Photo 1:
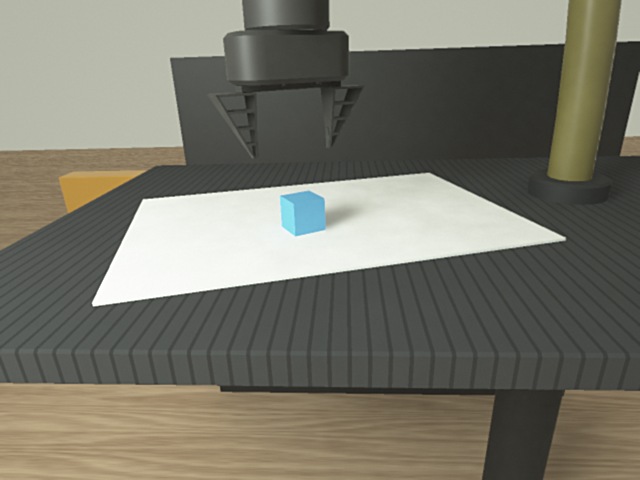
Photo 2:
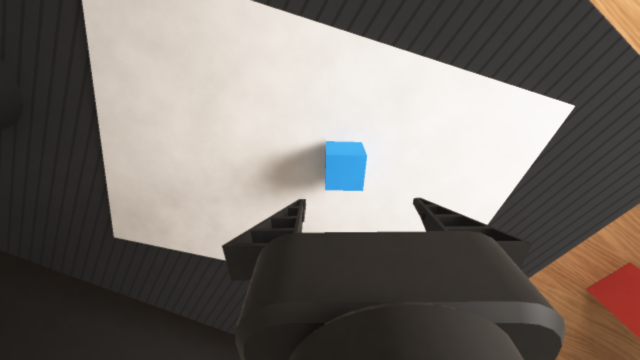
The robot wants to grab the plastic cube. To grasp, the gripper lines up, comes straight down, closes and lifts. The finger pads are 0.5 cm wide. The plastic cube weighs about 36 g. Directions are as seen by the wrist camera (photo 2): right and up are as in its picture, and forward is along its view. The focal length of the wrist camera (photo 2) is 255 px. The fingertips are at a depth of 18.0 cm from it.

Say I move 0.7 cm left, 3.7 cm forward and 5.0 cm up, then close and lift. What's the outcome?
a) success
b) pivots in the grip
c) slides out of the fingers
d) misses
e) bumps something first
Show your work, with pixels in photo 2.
Open fingertips: (299, 140) and (388, 138)
Their height above the table: 2.4 cm
Way in: clear.
Between the pads: nothing. They close 0.7 cm to the side of it.
Answer: d

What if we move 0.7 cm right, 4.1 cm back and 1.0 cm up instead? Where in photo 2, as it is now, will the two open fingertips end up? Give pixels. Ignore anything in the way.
(314, 190) and (452, 188)

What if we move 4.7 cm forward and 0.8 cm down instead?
(309, 206) and (393, 205)

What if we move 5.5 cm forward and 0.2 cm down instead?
(309, 199) and (391, 198)
